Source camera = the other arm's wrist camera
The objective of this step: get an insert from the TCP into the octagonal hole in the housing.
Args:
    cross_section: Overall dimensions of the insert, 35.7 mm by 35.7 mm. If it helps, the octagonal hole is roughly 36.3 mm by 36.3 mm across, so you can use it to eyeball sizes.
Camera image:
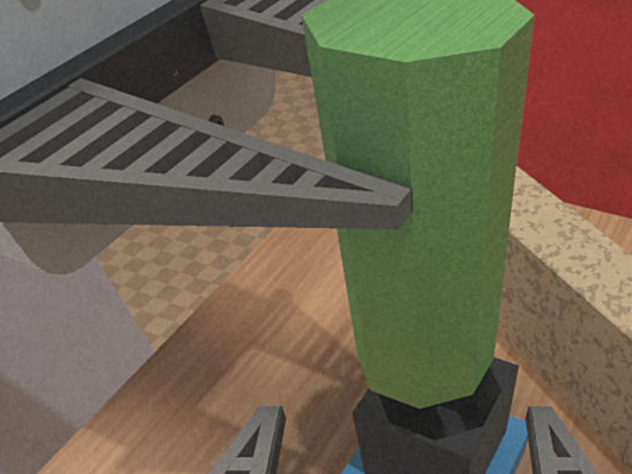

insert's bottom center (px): x=424, y=355
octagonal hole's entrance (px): x=437, y=387
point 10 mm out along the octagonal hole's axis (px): x=438, y=365
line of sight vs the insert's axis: 45 deg
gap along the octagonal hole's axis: 16 mm
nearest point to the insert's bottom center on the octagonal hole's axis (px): x=438, y=351
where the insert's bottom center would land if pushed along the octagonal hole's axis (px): x=425, y=392
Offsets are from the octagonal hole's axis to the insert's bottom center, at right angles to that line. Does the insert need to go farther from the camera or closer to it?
Farther from the camera, by 2 mm.
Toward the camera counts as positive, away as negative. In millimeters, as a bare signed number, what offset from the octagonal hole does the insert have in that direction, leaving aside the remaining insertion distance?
2
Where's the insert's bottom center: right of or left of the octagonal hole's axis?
left
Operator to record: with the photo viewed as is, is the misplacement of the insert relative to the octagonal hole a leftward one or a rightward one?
Leftward
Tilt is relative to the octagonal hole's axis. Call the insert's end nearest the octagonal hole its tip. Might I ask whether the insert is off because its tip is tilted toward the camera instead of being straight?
Yes
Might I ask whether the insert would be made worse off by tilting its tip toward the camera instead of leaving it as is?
Yes
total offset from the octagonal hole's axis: 4 mm
